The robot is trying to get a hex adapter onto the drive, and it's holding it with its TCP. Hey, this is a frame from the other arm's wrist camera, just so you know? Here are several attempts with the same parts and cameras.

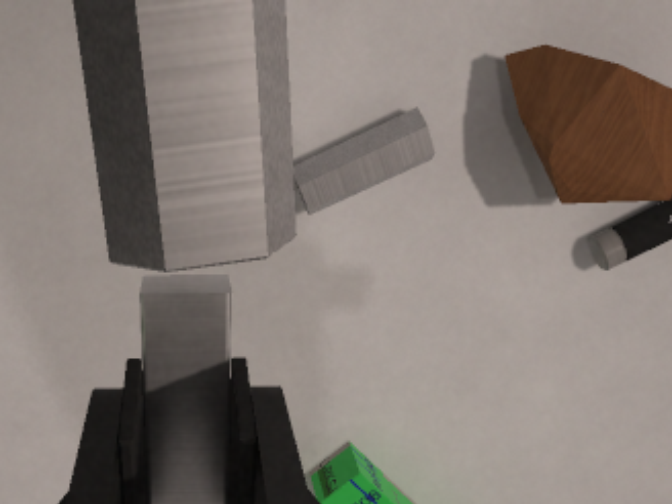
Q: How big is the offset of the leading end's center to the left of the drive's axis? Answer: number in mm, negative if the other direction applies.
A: -2

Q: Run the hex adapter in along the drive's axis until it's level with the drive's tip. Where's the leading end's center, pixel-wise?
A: (203, 281)

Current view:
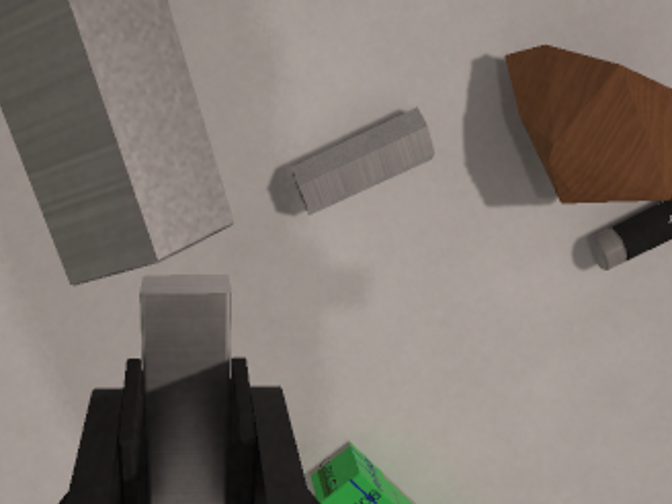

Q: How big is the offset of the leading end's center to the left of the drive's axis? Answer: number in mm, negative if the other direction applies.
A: 4

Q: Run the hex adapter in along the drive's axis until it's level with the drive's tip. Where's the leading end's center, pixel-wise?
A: (148, 284)

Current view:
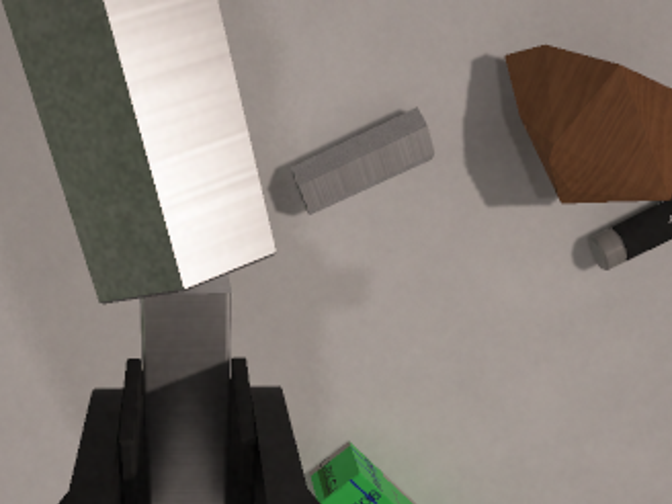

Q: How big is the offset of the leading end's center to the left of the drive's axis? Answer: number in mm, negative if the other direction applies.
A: 0

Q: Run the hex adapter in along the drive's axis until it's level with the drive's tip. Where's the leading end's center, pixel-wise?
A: (188, 294)

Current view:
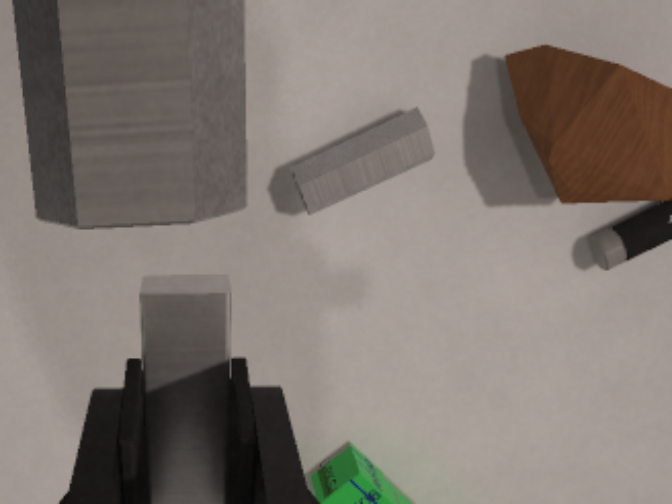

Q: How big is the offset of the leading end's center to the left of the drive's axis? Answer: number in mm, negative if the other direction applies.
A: 4

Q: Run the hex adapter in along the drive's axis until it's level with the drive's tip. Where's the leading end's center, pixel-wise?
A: (144, 300)

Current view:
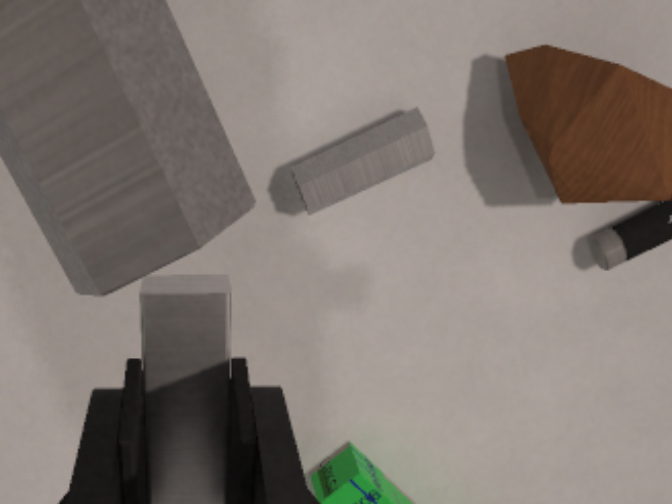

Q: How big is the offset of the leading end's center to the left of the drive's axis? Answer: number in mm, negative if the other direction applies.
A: 2

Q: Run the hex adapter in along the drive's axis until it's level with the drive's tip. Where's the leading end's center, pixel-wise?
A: (165, 297)

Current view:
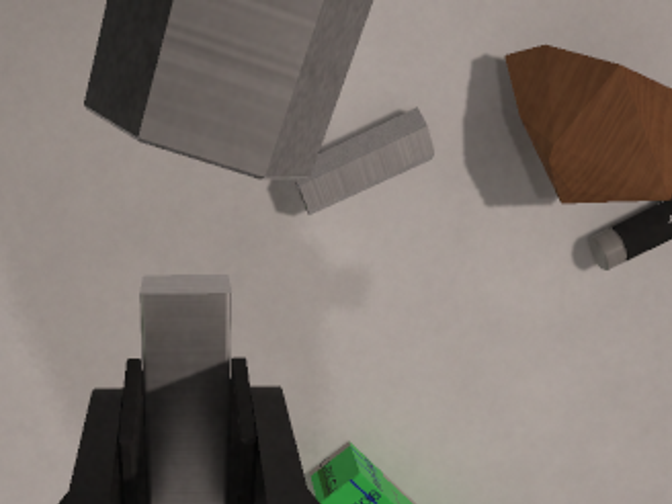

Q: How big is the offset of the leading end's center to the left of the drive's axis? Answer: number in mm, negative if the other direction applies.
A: -1

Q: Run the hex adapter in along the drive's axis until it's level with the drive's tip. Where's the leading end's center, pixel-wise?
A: (198, 315)

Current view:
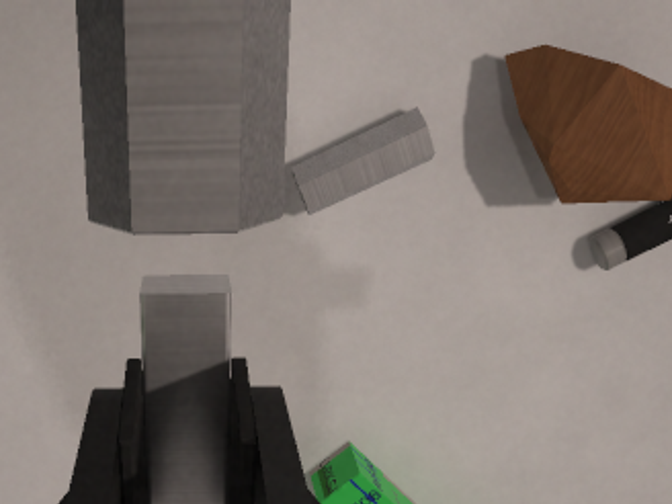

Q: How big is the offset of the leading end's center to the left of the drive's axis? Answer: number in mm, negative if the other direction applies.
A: 0

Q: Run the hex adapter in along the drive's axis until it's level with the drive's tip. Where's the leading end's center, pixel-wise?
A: (185, 283)

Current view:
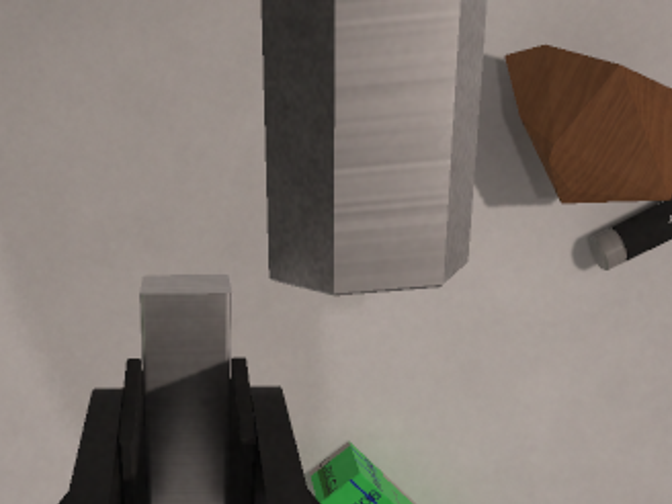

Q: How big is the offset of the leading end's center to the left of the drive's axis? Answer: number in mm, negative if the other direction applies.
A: -19

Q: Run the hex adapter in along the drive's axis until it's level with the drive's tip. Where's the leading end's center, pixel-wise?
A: (366, 288)
